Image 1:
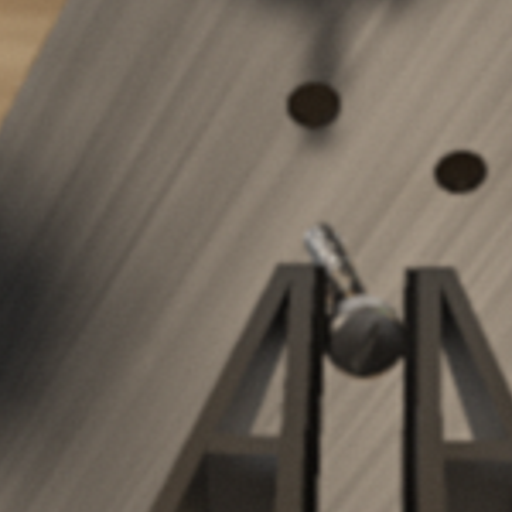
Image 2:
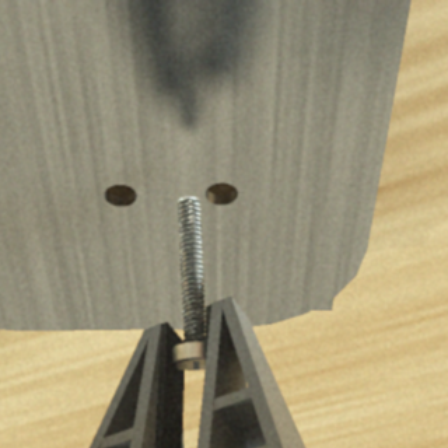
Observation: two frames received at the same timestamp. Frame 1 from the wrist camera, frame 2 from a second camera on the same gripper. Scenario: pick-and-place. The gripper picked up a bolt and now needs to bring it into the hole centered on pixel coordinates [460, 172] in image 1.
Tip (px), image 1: (322,239)
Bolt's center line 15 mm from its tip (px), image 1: (351,308)
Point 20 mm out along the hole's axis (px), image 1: (482,326)
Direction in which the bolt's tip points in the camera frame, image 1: [-0.15, -0.37, 0.92]
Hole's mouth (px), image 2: (120,195)
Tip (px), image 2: (188,200)
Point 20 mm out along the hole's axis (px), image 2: (114,313)
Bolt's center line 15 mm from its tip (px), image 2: (193,312)
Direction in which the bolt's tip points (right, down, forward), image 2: [-0.04, -0.96, 0.29]
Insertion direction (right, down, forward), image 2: [0.01, -0.82, 0.57]
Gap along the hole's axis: 7.2 mm
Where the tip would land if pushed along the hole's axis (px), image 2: (188,159)
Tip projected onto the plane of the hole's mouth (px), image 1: (319,187)
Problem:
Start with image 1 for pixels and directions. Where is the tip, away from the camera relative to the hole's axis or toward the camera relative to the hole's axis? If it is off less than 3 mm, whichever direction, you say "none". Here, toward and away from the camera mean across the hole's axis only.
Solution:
none
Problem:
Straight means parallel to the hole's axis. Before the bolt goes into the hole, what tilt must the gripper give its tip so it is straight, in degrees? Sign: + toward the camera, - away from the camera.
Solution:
+16°
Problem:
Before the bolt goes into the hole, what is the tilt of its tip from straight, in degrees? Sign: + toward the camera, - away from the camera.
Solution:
-16°
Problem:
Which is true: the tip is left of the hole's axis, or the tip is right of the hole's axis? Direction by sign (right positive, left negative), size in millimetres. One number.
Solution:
-11.7
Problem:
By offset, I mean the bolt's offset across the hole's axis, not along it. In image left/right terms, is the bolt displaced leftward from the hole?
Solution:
Yes
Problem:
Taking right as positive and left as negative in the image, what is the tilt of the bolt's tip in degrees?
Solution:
-8°
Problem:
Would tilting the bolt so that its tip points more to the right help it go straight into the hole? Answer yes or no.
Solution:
yes
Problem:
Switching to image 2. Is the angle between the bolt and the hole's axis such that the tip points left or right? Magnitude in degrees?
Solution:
Left, 3°
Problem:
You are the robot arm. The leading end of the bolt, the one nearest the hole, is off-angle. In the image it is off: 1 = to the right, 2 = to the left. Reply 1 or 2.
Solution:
2
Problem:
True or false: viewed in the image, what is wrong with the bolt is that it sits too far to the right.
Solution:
True
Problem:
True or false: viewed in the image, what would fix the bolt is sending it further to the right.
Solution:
False
